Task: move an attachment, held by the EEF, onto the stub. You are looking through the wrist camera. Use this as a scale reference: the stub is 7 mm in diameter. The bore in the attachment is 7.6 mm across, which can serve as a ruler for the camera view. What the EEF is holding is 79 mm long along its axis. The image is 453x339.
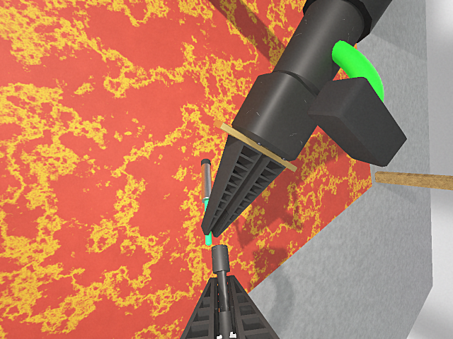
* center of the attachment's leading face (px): (219,246)
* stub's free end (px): (208,244)
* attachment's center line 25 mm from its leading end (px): (222,284)
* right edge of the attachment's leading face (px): (227,246)
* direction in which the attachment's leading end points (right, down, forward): [-0.11, -0.78, 0.61]
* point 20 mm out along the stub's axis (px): (209,264)
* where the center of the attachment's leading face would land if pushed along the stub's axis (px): (217,218)

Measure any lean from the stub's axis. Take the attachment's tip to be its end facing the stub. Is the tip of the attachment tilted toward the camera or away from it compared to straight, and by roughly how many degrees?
Toward the camera, 6°

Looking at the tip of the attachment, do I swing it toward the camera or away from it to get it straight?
Away

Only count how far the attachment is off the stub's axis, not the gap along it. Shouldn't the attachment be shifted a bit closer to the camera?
No

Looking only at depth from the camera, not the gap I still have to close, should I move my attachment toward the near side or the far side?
Toward the far side.
